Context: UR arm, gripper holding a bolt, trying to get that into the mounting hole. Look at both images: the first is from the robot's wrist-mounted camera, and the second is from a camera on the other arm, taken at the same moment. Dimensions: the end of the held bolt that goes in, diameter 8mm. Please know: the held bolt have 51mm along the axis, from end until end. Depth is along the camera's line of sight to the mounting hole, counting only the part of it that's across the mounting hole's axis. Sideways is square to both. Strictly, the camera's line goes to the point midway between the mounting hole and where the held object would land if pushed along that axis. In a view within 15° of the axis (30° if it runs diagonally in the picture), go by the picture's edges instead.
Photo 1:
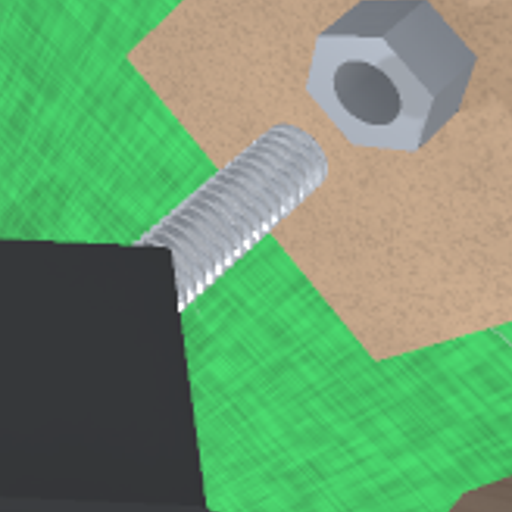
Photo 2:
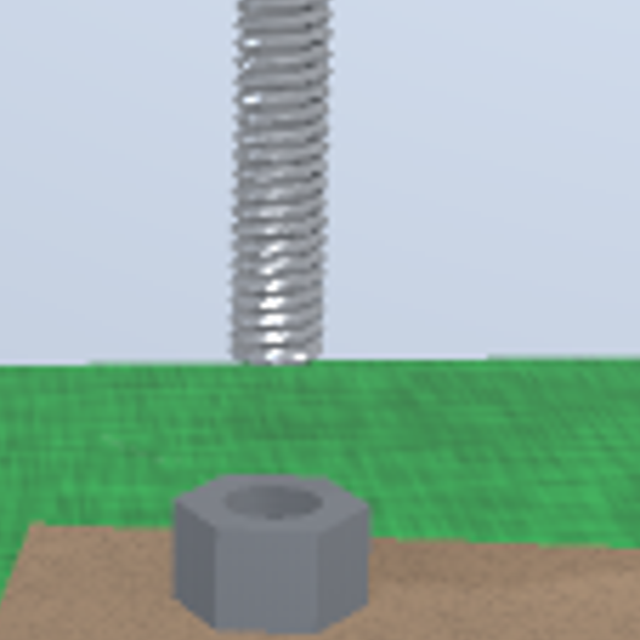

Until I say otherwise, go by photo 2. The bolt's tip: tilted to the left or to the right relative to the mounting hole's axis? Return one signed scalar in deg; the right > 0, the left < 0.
0

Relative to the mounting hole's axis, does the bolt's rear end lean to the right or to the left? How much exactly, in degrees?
0 deg

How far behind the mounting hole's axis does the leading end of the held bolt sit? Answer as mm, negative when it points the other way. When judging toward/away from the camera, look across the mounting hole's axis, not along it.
-0.1
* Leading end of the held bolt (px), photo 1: (297, 153)
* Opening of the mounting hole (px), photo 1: (366, 93)
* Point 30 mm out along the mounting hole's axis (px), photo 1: (197, 243)
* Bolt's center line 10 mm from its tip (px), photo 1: (239, 204)
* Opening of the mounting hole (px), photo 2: (271, 502)
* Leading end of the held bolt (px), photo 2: (275, 353)
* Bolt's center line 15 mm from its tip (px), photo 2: (280, 173)
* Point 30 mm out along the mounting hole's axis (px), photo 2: (281, 147)
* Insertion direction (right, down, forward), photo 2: [0.02, 0.94, 0.34]
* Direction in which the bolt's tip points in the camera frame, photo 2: [0.02, 0.94, 0.35]
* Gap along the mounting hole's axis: 12.9 mm
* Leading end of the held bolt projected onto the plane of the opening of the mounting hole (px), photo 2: (271, 502)
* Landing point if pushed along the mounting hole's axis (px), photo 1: (365, 93)

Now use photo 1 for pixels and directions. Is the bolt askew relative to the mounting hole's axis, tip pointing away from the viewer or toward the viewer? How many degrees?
0 deg
